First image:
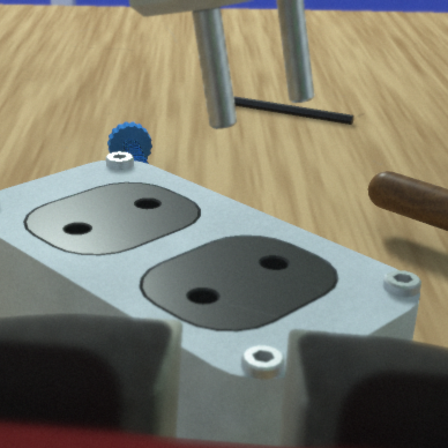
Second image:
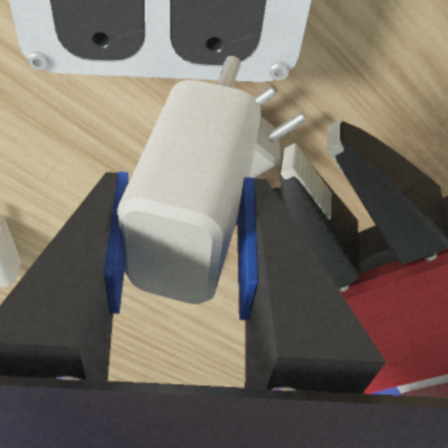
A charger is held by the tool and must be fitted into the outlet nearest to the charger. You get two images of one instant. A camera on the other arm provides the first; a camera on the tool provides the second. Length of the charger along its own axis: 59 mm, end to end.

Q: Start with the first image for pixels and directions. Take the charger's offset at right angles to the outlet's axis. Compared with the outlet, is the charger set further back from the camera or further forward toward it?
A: Further forward
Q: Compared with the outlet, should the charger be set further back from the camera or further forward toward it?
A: Further back
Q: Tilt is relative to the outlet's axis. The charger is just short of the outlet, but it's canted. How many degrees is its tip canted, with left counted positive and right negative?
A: -11°
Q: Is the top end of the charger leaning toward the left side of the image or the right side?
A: Left side
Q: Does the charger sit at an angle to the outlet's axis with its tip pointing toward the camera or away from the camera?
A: Toward
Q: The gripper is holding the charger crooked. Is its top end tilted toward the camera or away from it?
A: away
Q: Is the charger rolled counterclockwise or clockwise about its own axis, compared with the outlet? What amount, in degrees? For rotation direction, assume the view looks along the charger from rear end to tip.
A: 0°
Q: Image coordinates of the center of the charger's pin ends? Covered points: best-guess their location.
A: (264, 113)
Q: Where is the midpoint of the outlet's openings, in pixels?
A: (239, 278)
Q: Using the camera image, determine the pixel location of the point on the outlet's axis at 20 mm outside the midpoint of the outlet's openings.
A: (244, 177)
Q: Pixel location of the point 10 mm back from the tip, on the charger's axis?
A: (256, 51)
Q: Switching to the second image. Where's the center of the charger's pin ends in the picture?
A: (230, 89)
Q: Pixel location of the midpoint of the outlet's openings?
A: (216, 18)
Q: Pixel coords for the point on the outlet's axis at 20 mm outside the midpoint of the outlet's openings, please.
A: (216, 59)
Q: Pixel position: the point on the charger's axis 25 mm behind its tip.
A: (206, 153)
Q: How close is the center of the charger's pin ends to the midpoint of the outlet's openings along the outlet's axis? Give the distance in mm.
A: 32.7 mm
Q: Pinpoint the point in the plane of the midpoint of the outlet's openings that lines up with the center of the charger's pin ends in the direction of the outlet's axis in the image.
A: (229, 20)
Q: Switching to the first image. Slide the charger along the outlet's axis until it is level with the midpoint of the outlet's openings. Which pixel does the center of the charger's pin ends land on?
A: (254, 286)
